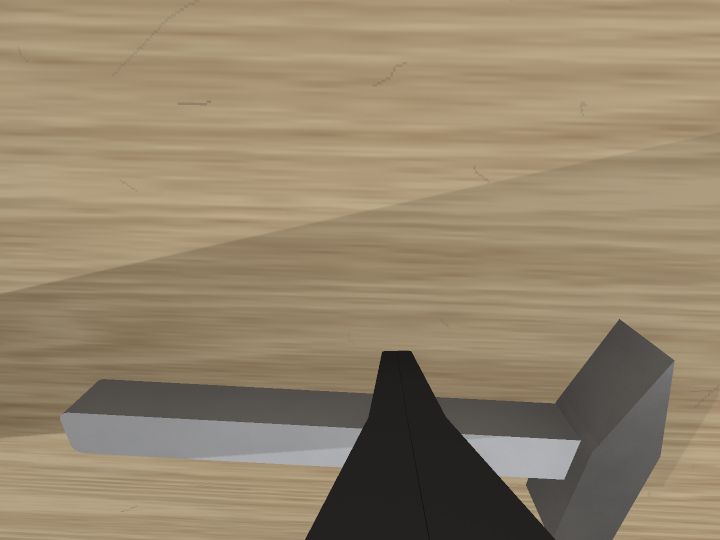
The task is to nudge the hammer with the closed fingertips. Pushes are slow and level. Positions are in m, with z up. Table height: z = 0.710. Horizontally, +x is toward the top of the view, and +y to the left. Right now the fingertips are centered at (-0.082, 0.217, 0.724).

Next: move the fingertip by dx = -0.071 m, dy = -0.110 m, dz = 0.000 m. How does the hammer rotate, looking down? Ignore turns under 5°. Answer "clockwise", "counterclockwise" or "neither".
neither

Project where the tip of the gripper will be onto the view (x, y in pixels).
(603, 471)

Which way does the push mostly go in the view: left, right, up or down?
right

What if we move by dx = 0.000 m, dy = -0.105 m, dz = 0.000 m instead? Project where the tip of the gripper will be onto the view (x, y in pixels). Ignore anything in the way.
(640, 358)

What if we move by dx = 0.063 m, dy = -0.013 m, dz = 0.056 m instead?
(493, 275)
